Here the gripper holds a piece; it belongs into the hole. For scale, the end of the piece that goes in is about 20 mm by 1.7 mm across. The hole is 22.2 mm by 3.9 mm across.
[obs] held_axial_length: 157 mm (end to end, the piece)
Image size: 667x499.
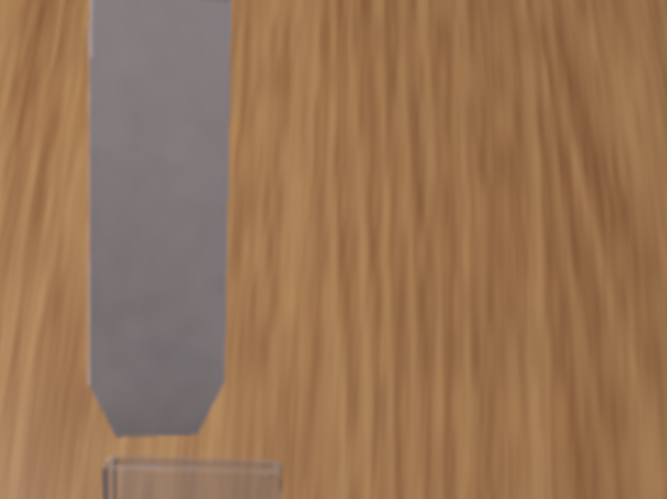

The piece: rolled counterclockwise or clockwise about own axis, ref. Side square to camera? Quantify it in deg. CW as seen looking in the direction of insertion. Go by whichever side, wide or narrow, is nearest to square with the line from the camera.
Counterclockwise, 11°
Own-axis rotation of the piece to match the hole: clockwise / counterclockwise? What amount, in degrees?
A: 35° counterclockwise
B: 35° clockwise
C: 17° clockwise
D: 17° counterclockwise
C
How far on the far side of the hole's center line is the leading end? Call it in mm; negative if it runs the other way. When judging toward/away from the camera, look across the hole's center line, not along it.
9.0
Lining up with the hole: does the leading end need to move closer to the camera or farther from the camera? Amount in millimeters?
Closer, 9.0 mm
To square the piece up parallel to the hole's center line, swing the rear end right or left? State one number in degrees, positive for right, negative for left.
0
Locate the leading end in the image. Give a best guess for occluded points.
(156, 435)
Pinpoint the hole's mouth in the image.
(193, 463)
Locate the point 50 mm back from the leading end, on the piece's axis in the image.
(159, 92)
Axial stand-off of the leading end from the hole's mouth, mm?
2.0 mm
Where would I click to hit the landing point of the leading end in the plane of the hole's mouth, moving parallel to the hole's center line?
(156, 448)
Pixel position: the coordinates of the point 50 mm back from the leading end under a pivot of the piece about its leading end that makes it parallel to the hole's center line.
(159, 92)
